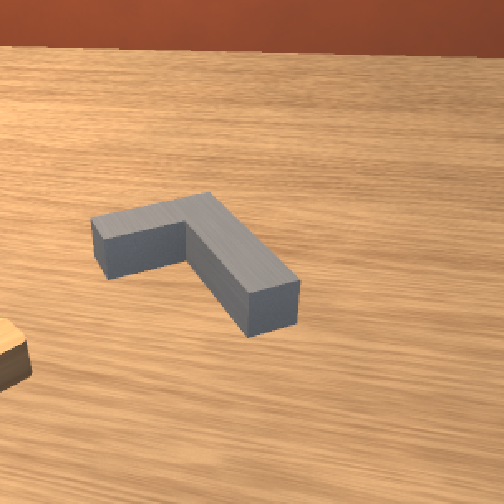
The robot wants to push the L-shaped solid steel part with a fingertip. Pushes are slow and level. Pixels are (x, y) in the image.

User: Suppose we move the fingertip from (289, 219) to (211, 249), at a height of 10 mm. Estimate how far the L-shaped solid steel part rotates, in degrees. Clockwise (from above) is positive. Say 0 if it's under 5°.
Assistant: 0
